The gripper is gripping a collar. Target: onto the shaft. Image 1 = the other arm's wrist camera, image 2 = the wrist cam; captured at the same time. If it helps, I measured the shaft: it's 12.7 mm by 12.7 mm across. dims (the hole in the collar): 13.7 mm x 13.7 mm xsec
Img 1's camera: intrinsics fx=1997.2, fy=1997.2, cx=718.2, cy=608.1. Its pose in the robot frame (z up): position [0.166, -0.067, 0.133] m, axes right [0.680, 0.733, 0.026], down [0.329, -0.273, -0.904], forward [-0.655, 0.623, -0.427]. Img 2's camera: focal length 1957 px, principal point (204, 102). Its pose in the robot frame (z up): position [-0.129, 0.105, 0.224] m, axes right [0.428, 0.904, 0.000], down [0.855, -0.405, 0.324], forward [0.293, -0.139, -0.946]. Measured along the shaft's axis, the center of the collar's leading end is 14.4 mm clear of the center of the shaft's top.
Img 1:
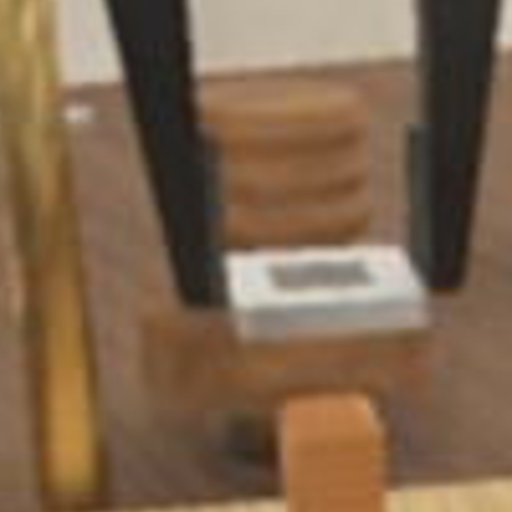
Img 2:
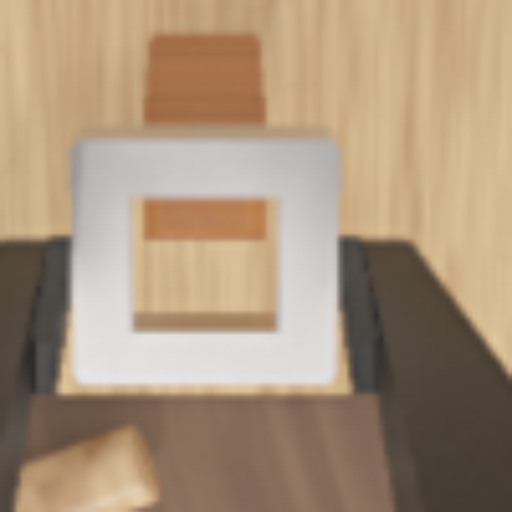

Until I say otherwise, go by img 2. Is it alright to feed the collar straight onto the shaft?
Yes. It's lined up and straight, so push it straight on.
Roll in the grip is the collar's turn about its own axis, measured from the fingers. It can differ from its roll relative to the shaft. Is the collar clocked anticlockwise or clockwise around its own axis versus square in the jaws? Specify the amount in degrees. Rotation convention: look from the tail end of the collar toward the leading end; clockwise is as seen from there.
0°
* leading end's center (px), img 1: (322, 307)
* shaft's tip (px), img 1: (329, 407)
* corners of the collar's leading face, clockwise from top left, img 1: (222, 288), (398, 277), (428, 327), (239, 340)
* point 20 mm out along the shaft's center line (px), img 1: (320, 267)
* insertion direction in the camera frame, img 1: [-0.03, 0.90, 0.43]
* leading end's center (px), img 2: (204, 246)
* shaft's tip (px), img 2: (204, 190)
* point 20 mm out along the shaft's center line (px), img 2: (204, 270)
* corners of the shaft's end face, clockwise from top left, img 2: (161, 150), (247, 150), (247, 230), (162, 230)
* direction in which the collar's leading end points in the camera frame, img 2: [0.00, -0.32, 0.95]
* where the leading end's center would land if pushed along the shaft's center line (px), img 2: (204, 190)
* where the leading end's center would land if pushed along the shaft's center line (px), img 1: (329, 407)
